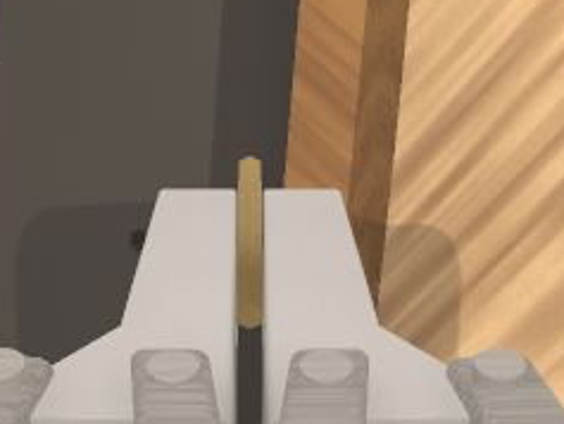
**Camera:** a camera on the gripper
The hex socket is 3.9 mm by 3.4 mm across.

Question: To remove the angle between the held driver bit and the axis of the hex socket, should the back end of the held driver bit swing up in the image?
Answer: Yes
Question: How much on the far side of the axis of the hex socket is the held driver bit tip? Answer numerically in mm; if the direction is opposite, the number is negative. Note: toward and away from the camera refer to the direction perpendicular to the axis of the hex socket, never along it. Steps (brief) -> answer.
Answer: Tip at [249, 166], hex socket at [139, 241]
Gap along the axis ≈ 5.5 mm
Pushed straight in, it lands at [266, 160]
Its miss has a component of 147.7 px towards the camera
Scale that way ≈ 5.94 px/mm
Offset = 147.7 / 5.94 = 24.9 mm
=> -24.9
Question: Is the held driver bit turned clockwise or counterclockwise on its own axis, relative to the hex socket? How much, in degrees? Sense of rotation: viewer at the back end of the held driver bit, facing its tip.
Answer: Can't tell exactly from this view: somewhere between 14° clockwise and 16° counterclockwise. A closer look or another angle would help.
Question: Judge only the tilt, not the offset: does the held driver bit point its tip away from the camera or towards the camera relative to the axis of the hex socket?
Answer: Away
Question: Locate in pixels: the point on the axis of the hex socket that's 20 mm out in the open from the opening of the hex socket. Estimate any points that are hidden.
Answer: [64, 272]
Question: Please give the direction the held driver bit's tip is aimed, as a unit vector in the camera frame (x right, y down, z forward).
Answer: [0.00, -0.50, 0.86]
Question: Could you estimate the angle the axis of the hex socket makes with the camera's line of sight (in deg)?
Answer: 34°
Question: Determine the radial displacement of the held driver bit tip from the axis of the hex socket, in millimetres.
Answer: 25.2 mm
